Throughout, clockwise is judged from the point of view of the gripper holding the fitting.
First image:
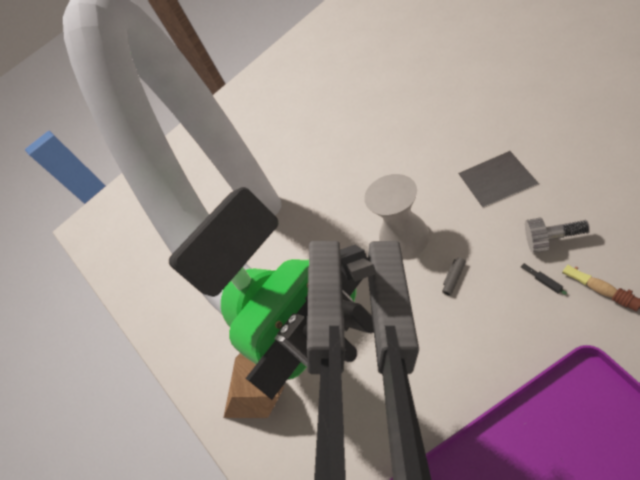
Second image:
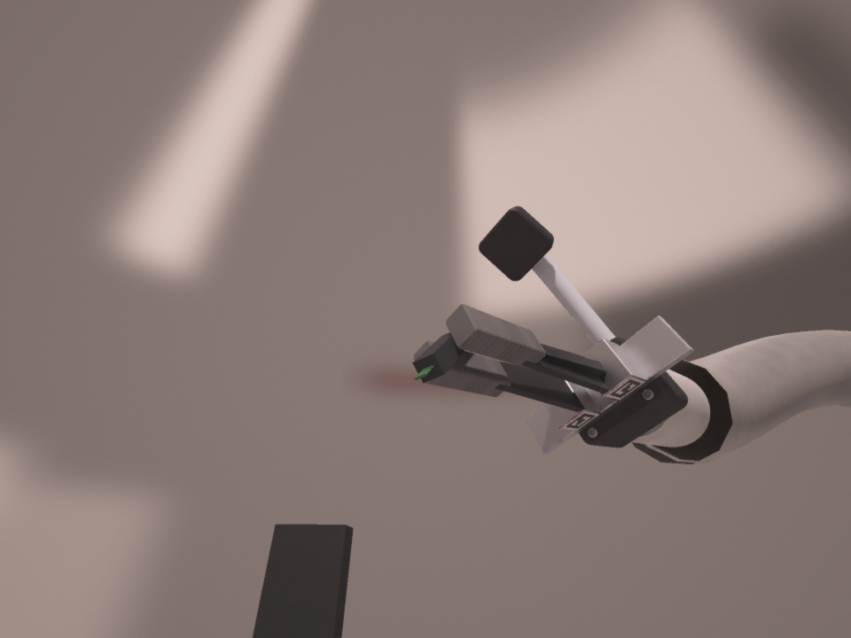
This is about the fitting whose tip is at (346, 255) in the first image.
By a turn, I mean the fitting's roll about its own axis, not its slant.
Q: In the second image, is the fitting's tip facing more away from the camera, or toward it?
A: toward
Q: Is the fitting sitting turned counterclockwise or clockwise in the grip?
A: counterclockwise
